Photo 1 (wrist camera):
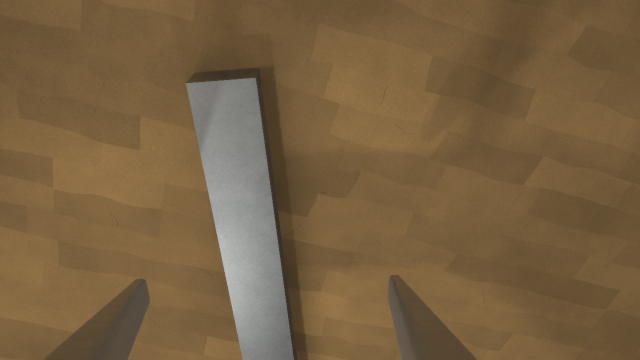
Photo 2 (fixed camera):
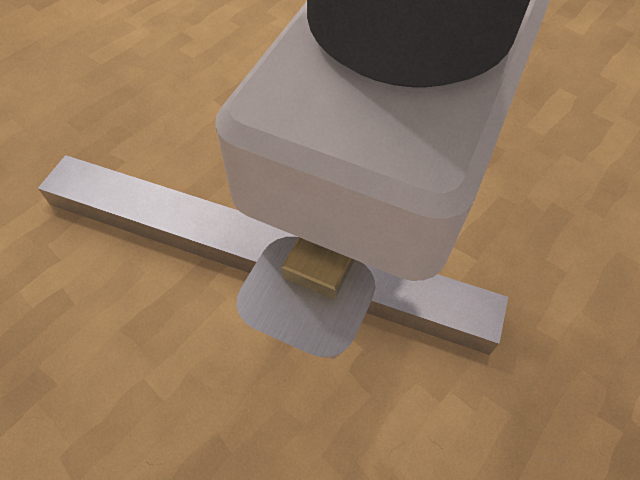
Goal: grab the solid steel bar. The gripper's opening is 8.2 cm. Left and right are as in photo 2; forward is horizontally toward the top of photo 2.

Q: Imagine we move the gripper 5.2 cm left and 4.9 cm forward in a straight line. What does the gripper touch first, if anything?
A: Nothing
